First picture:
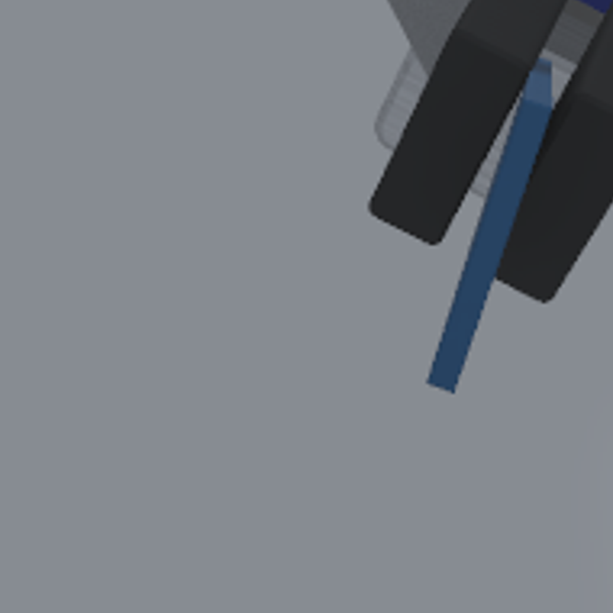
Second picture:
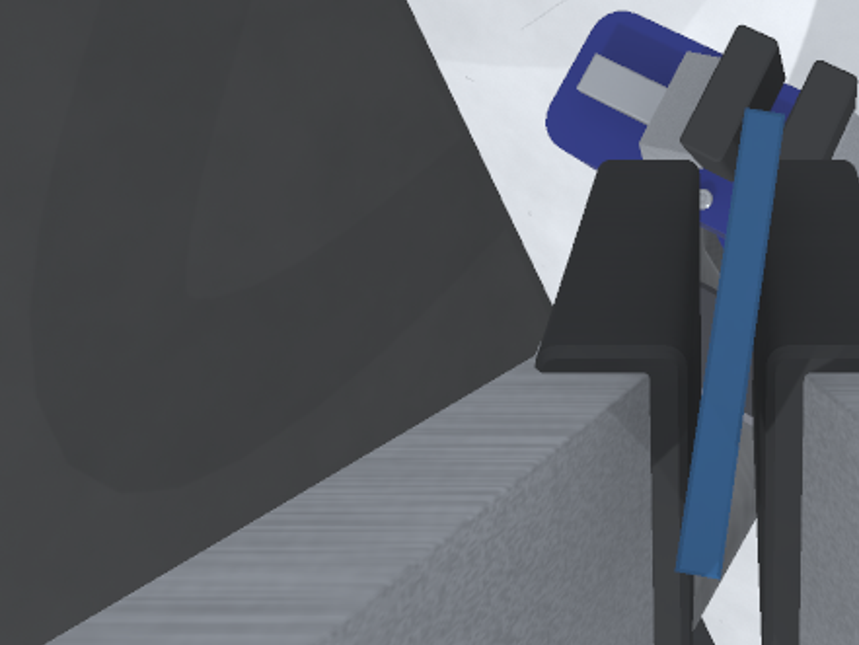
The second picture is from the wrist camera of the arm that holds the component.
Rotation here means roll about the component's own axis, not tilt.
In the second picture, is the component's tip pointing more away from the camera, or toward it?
Away

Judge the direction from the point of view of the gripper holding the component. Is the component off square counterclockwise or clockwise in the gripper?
Clockwise
